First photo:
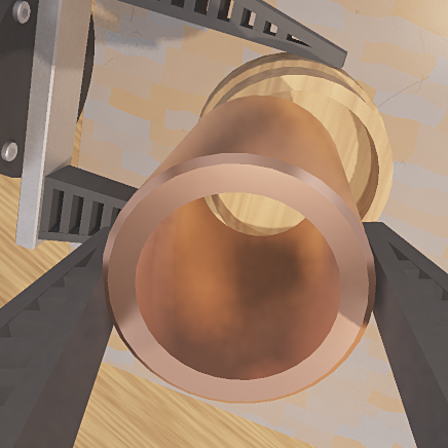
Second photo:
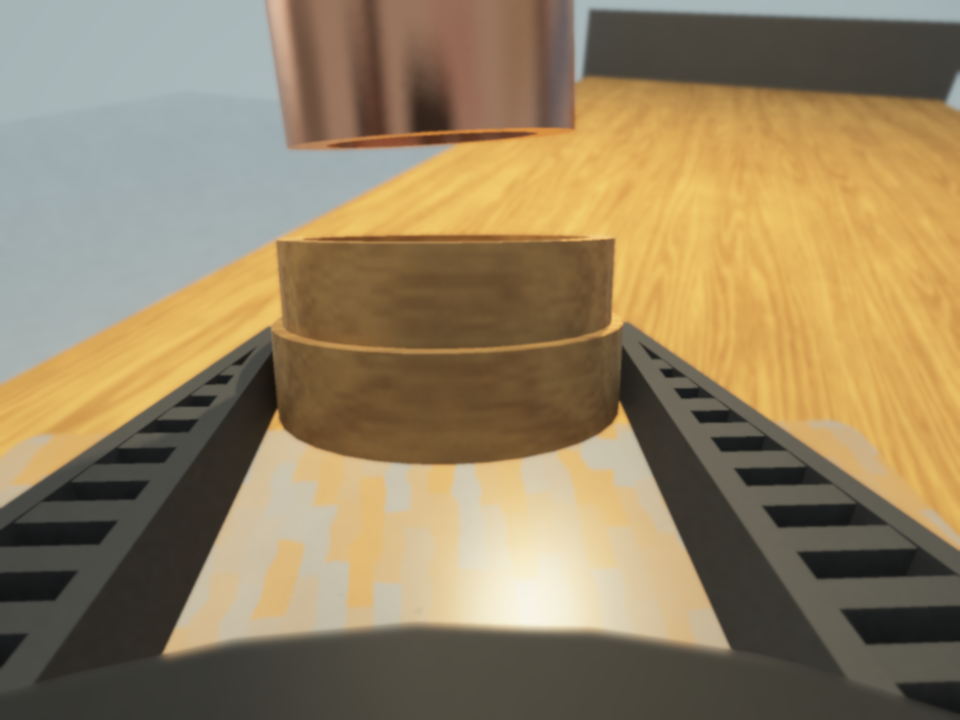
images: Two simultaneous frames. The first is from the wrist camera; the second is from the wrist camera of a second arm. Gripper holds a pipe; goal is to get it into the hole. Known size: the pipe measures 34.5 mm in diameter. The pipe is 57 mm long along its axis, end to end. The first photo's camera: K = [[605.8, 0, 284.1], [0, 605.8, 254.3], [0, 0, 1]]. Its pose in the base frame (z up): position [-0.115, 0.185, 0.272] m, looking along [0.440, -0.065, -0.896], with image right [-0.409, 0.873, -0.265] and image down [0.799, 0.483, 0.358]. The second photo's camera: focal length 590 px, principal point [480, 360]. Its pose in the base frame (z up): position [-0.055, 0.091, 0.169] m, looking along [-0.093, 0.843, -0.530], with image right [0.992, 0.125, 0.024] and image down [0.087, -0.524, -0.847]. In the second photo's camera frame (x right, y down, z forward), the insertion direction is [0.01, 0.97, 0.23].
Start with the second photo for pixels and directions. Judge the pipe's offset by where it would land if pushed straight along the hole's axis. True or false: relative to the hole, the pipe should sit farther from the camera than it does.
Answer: True
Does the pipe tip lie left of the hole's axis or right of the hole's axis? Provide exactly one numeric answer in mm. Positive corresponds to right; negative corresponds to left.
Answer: -1.8
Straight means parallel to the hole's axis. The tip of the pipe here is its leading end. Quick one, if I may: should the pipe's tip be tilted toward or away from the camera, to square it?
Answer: Toward
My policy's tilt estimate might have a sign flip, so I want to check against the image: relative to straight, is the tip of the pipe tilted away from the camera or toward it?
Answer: The tip is tilted away from the camera.
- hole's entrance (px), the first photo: [294, 177]
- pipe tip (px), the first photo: [260, 178]
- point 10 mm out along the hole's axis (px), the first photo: [297, 192]
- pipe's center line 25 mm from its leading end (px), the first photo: [253, 214]
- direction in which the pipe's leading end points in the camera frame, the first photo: [0.01, -0.37, 0.93]
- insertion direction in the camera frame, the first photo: [-0.05, -0.44, 0.90]
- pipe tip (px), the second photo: [432, 140]
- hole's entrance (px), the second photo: [448, 237]
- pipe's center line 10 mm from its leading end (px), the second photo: [425, 49]
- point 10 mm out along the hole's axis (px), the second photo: [446, 163]
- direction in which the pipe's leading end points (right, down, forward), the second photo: [0.06, 0.95, 0.31]
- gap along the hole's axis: 11.8 mm
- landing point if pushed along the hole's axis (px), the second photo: [435, 239]
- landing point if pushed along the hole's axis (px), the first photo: [259, 162]
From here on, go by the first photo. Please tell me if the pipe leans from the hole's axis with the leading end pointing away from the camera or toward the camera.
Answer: away
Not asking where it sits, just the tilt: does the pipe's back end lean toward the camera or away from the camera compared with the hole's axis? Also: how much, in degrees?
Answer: 5 degrees toward
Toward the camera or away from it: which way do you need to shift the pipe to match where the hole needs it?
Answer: Away
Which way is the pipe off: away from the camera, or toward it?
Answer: toward
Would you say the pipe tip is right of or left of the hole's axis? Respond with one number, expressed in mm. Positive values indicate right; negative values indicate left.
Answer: -7.4
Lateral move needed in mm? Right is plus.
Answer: 7.4 mm
